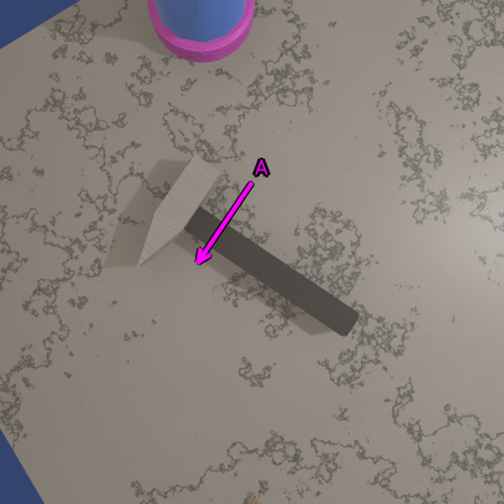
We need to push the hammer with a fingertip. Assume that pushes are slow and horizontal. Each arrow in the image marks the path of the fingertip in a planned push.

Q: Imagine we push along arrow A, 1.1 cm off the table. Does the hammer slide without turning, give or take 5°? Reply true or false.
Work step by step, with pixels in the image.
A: The push goes from (251, 183) to (198, 261).
In the image, it goes mostly down.
The center of mass is at (190, 212).
The push's line passes right of the center of mass.
Pushing down, right of the center of mass, turns it clockwise.
Answer: false
